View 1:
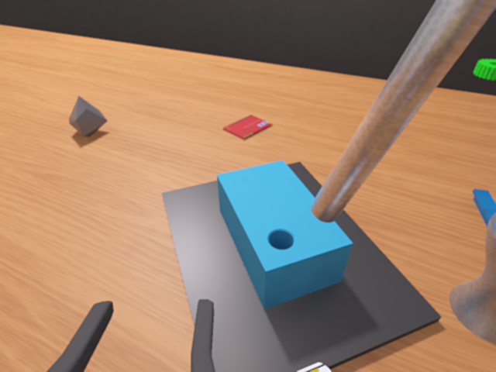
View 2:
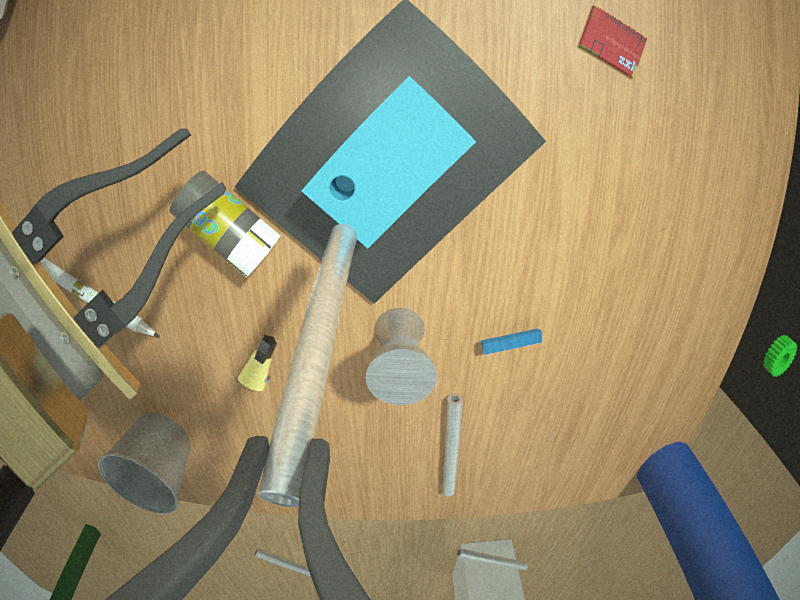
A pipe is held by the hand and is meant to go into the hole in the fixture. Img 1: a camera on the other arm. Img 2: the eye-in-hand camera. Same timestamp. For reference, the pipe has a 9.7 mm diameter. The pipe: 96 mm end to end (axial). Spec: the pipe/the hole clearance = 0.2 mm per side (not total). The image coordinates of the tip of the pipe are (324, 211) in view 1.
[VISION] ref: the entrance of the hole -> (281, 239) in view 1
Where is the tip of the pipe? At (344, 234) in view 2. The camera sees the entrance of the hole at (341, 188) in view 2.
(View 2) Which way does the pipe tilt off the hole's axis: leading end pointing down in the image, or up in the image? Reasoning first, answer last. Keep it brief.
Leading end at (344, 234)
50 mm back along its center line: (316, 338)
If it were straight, that would be at (322, 295)
The difference has a component of 46.6 px down in the image
At about 3.34 px/mm, that's 46.6 / 3.34 = 14.0 mm
Its rear end leans asin(14.0 / 50) = 16° that way, so its leading end points up in the image
=> Up
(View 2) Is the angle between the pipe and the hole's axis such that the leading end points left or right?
Right
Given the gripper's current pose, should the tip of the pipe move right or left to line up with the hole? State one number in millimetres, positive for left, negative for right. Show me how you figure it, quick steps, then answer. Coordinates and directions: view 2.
Leading end at (344, 234), hole at (341, 188)
Gap along the axis ≈ 18.3 mm
Pushed straight in, it lands at (348, 221)
Its miss has a component of 5.7 px right
Scale that way ≈ 2.46 px/mm
Offset = 5.7 / 2.46 = 2.3 mm
=> 2.3
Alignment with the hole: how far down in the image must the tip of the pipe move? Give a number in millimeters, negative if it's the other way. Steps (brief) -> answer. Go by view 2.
Leading end at (344, 234), hole at (341, 188)
Gap along the axis ≈ 18.3 mm
Pushed straight in, it lands at (348, 221)
Its miss has a component of 32.8 px down in the image
Scale that way ≈ 2.4 px/mm
Offset = 32.8 / 2.4 = 13.7 mm
=> -13.7
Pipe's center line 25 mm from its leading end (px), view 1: (358, 160)
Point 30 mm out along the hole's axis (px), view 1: (286, 177)
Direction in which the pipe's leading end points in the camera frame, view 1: [-0.22, 0.64, 0.74]
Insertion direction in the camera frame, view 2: [-0.02, -0.45, 0.89]
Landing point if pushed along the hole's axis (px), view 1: (317, 246)
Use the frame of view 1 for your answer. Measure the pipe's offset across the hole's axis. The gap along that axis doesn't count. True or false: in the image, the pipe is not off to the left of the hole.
True
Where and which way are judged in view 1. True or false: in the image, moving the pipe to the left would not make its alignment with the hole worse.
True
